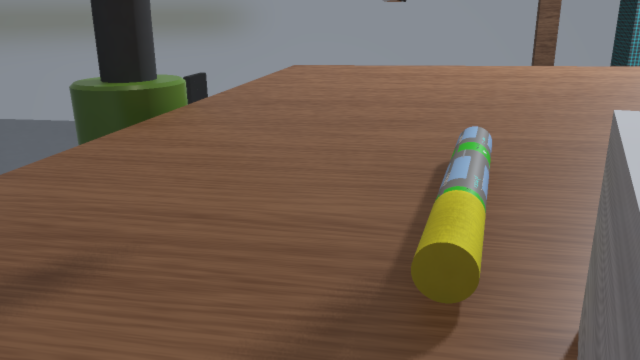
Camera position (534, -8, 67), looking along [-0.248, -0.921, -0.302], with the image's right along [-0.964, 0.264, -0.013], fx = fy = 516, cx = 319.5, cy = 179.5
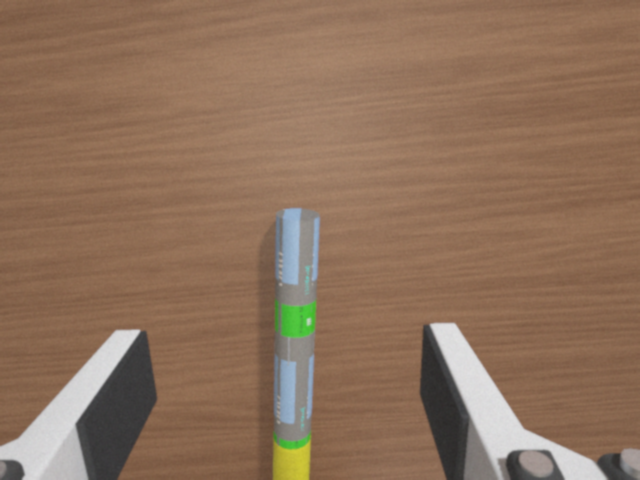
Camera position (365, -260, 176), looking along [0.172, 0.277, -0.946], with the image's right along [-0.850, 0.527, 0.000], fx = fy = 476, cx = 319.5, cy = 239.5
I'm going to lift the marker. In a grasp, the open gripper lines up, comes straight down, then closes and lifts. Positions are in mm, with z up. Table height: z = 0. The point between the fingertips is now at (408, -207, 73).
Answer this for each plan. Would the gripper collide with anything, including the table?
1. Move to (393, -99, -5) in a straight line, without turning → Yes
